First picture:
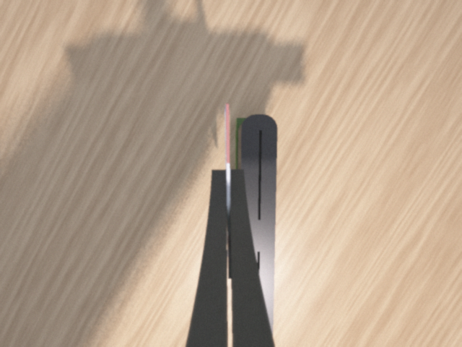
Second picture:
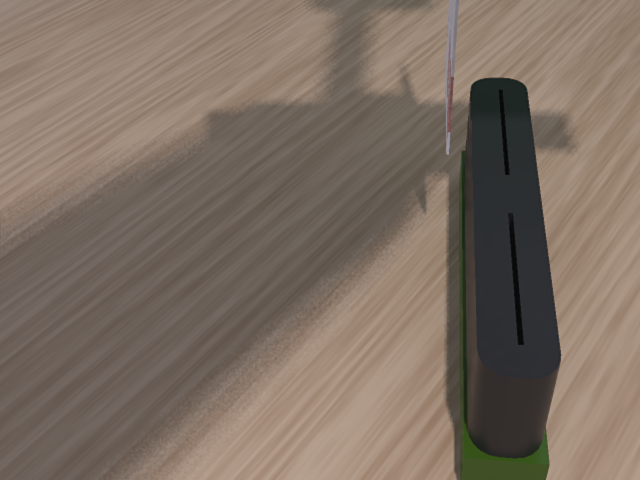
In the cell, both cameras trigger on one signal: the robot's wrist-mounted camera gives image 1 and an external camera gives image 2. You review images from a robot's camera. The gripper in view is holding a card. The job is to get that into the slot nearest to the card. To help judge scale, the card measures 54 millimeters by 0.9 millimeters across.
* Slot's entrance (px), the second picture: (503, 129)
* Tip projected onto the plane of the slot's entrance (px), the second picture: (446, 112)
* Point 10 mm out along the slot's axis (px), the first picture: (262, 177)
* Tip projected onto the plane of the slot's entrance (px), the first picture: (226, 158)

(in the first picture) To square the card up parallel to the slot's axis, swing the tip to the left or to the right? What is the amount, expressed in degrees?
0.1° left

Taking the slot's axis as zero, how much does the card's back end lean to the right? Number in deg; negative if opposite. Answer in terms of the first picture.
-0.1

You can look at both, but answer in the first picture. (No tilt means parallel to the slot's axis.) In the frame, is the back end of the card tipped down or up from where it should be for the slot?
down

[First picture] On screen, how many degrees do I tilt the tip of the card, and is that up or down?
4.5°, down
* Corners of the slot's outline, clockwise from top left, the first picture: (259, 131), (261, 131), (260, 218), (257, 218)
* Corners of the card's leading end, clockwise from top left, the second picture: (445, 68), (447, 68), (448, 152), (446, 152)
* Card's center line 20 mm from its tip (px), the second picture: (449, 61)
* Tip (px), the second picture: (447, 107)

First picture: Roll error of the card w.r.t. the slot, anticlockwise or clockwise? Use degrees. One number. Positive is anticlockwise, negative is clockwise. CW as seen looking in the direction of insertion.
1.1
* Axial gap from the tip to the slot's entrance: 2.2 mm

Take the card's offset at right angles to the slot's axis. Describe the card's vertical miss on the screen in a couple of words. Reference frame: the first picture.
Too far up
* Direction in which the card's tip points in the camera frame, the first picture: [-0.03, -0.18, 0.98]
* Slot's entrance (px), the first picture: (259, 175)
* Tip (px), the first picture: (226, 159)

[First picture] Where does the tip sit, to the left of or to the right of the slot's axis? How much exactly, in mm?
20.4 mm left

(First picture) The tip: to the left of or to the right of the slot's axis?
Left
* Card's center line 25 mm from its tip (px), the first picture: (226, 165)
